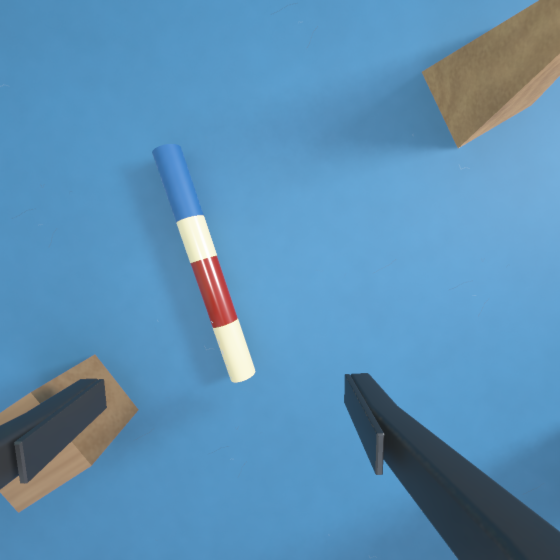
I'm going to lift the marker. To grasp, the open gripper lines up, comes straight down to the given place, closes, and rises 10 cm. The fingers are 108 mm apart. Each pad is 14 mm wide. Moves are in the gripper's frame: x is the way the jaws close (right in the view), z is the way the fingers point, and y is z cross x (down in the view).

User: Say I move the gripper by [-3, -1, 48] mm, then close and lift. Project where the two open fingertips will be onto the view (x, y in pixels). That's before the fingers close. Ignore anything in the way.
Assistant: [148, 350] and [319, 346]

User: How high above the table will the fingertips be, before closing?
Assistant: 5 mm

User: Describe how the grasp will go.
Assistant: It's held firmly, and lifts cleanly.

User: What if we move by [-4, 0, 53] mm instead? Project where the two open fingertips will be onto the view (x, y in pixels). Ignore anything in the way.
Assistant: [150, 349] and [317, 346]
